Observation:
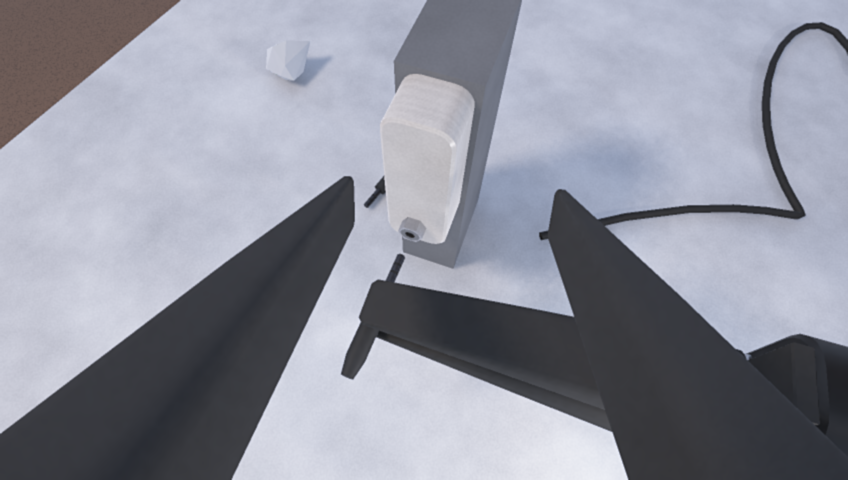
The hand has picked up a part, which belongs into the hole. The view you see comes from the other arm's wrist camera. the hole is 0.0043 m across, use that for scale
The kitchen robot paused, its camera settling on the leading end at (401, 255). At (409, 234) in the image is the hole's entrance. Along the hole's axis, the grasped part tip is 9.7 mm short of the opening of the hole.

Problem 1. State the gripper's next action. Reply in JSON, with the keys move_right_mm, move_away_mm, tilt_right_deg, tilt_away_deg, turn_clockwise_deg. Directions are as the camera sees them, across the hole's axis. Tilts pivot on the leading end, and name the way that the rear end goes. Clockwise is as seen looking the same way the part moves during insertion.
{"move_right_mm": -0.1, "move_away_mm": 0.3, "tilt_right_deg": 1, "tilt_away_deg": 0, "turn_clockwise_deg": 0}
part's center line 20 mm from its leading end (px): (381, 300)
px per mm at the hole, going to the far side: 1.1
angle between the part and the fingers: 94°
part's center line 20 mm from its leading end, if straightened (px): (382, 300)
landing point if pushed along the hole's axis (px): (410, 234)
